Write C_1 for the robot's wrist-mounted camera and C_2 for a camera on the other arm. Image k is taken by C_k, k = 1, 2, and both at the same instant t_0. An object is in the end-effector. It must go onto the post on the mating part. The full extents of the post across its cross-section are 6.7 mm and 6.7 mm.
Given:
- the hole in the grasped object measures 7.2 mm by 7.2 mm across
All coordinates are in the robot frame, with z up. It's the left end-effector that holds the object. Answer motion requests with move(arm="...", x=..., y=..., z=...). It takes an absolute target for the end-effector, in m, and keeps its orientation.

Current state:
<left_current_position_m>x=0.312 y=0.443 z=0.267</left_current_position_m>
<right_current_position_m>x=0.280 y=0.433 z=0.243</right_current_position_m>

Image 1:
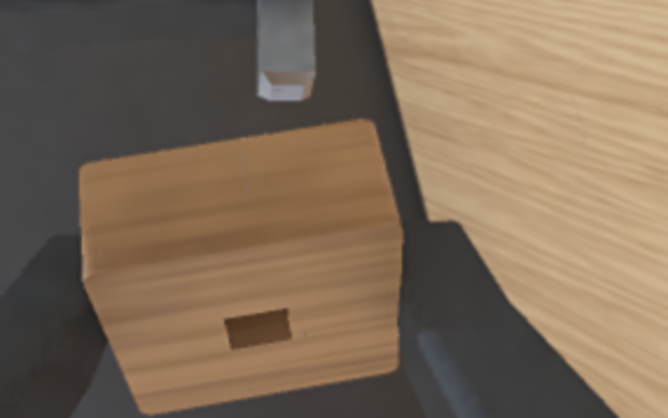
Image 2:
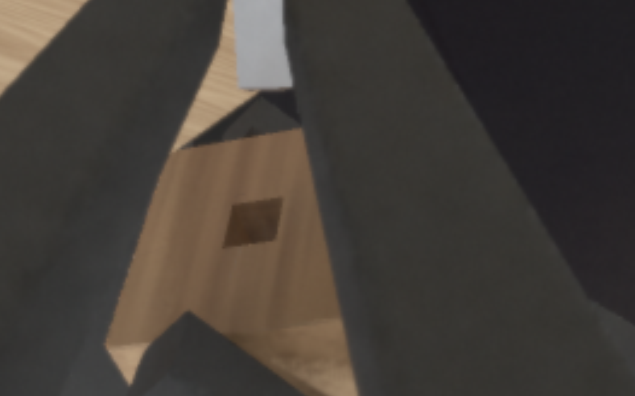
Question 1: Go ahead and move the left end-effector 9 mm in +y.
move(arm="left", x=0.312, y=0.452, z=0.267)
